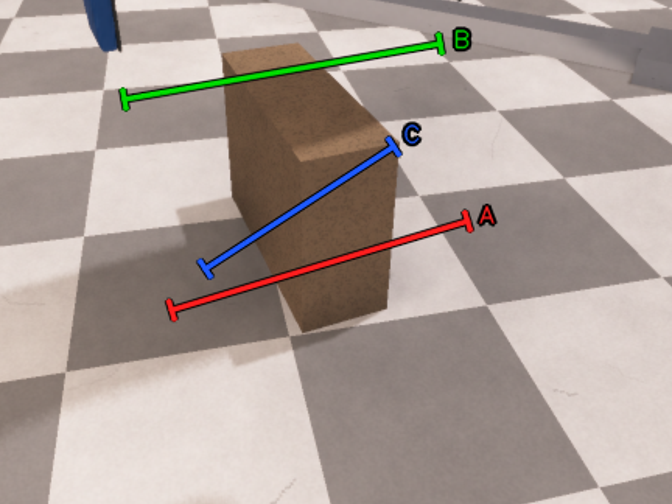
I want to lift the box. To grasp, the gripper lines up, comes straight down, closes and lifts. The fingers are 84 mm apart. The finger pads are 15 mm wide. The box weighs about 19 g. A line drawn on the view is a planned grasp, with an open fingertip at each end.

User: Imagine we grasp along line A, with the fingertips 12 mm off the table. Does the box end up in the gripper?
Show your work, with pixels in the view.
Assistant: Open fingertips: (171, 310) and (467, 221)
Way in: clear.
The fingers overlap it by 38 mm from their tips.
Width at the pads: 23 mm
Once gripped, the pads press on it head-on.
Weight: about 19 g
Center of mass: (299, 174), 23 mm horizontally from the middle of where it's gripped
The pads can hold that.
Answer: Yes.
